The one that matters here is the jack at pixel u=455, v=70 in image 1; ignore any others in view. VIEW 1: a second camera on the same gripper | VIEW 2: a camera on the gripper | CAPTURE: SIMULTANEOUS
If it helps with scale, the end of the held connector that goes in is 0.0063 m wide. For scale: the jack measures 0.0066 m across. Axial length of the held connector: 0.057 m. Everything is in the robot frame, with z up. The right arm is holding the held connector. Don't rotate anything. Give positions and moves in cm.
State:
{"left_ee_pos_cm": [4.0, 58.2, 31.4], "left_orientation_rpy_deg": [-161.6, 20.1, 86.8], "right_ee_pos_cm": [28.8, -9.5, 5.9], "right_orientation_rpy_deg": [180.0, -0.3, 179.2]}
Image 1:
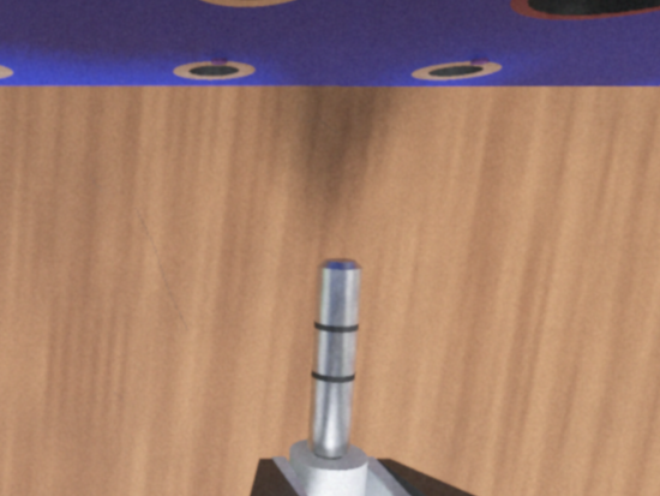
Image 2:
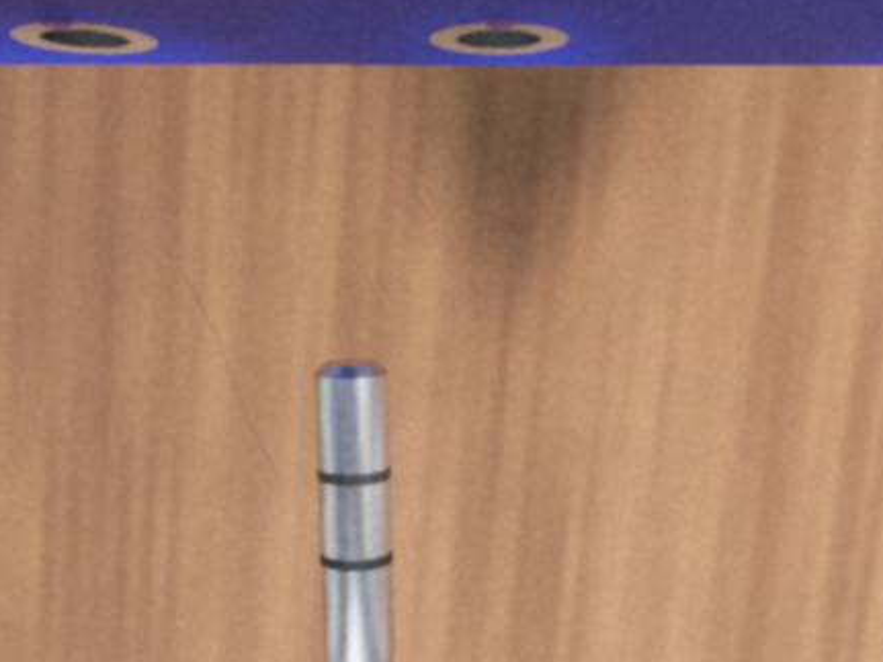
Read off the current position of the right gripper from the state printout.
[28.8, -9.5, 5.9]
